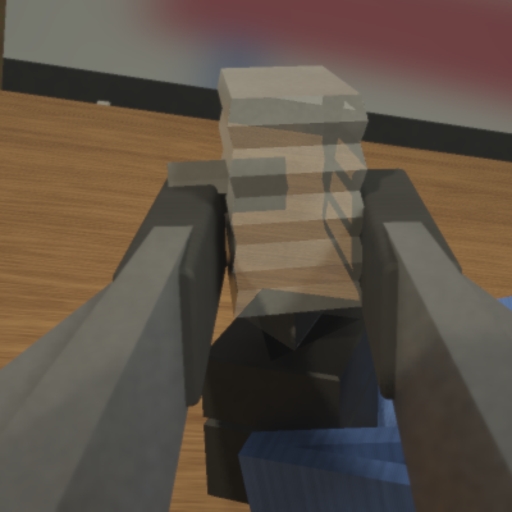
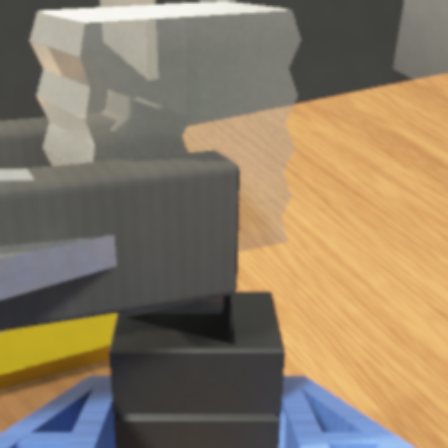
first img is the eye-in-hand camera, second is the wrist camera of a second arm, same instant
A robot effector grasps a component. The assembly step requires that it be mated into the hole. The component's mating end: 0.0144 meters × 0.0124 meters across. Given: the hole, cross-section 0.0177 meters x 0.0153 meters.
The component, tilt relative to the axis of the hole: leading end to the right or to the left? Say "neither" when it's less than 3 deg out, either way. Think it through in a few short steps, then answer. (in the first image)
Leading end at [286, 322]
30 mm back along its center line: [283, 121]
If it were straight, that would be at [281, 121]
The difference has a component of 2.4 px to the right
At about 7.39 px/mm, that's 2.4 / 7.39 = 0.3 mm
Its rear end leans asin(0.3 / 30) = 1° that way, so its leading end points to the left
=> neither
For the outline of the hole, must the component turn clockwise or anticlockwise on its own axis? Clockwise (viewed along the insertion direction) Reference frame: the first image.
Clockwise
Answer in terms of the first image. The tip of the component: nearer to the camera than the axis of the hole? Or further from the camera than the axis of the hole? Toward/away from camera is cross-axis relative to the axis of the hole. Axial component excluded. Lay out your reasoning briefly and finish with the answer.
The first image: leading end at [286, 322], hole at [295, 326]
The second image: leading end at [172, 301], hole at [197, 317]
Let g be the gap along the axis, d the offset away from the first image's camera, and s the offset to the right in the first image
s ≈ -1.3 mm
In the first image it looks 0.6 mm out along the axis: 0.88 g + 0.47 d = 0.6
In the second image it looks -3.5 mm across the axis (right is positive): 0.94 d + 0.35 s = -3.5
Solving: g = 2.4 mm, d = -3.2 mm
=> Nearer
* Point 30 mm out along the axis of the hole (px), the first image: [291, 133]
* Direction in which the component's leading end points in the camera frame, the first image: [0.00, 0.97, 0.25]
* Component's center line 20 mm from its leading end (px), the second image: [167, 153]
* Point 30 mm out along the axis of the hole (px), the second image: [197, 88]
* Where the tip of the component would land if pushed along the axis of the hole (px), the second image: [172, 317]
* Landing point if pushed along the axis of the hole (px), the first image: [287, 337]
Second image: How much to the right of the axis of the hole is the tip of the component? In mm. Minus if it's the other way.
-3.5
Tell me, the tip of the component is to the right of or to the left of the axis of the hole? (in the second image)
Left
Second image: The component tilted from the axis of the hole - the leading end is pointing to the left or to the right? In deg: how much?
1 deg right
